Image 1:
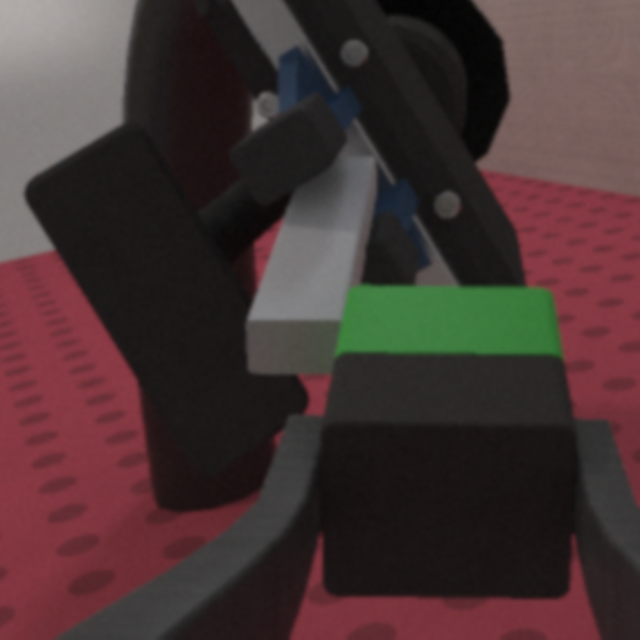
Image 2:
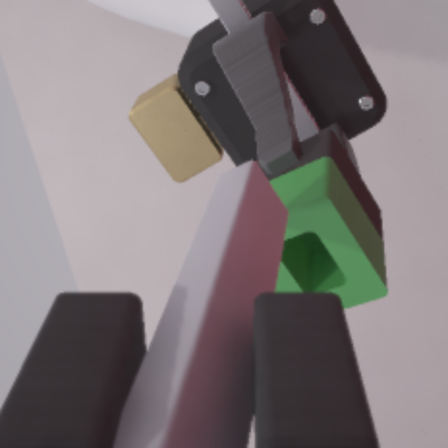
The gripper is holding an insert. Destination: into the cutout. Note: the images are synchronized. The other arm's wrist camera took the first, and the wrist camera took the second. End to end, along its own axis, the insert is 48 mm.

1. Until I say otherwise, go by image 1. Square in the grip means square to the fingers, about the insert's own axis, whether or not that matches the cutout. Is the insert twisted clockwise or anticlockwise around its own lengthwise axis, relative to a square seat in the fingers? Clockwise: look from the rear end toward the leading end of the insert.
Anticlockwise
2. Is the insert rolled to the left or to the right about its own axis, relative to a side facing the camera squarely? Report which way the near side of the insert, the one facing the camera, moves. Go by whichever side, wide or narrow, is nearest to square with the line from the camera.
Left
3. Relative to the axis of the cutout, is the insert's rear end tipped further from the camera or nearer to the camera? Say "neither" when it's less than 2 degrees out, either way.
neither
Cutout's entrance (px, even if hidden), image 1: (449, 361)
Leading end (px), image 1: (295, 347)
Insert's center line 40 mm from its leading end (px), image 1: (334, 198)
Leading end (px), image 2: (254, 195)
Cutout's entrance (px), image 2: (310, 264)
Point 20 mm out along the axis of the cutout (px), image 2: (300, 360)
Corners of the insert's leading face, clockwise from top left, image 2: (217, 175), (254, 158), (290, 214), (253, 228)
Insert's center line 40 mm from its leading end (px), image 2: (185, 434)
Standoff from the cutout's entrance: 2.5 mm
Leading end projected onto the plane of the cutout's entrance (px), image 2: (256, 186)
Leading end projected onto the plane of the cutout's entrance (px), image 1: (292, 359)
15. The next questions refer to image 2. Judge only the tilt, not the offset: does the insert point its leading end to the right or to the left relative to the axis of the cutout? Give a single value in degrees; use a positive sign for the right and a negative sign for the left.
0
